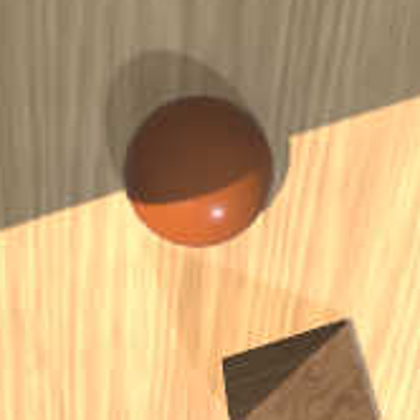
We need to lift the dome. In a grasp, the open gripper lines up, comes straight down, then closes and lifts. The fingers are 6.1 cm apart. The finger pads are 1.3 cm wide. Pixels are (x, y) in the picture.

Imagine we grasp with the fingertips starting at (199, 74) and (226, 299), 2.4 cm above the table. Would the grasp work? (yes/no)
no
